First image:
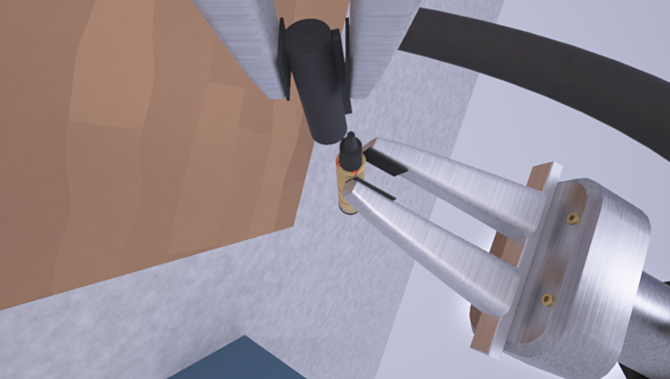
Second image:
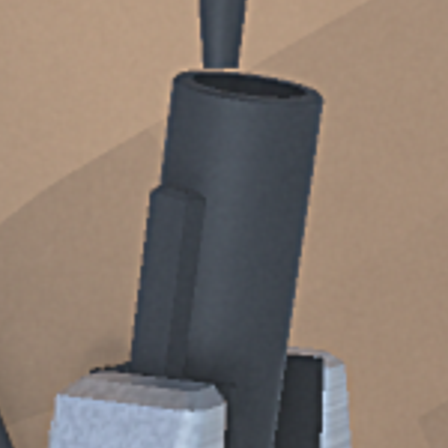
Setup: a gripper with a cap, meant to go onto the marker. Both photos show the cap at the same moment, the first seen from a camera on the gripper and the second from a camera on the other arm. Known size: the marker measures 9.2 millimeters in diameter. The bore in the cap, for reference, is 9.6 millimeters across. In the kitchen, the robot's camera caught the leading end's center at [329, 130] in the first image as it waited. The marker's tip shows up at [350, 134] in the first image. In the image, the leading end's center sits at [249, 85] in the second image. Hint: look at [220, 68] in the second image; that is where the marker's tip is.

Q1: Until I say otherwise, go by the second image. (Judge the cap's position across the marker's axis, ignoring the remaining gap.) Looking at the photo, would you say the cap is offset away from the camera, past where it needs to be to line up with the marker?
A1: Yes
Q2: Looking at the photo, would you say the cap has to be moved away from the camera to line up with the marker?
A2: No
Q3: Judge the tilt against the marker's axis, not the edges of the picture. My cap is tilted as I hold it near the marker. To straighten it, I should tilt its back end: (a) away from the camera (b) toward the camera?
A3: b
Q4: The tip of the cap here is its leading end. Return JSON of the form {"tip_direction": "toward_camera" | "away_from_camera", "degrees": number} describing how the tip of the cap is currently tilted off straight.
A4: {"tip_direction": "toward_camera", "degrees": 9}
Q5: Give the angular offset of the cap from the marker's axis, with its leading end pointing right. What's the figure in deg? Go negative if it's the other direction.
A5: +6
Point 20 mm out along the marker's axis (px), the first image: [351, 104]
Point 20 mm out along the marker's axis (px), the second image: [212, 322]
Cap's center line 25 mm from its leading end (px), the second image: [210, 369]
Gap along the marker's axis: 1.2 mm
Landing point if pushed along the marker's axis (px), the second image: [249, 70]
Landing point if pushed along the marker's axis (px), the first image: [329, 131]
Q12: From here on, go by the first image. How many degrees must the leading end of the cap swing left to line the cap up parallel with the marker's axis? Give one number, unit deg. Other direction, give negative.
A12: +5
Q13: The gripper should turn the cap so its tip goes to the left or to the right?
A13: So the tip goes to the left.
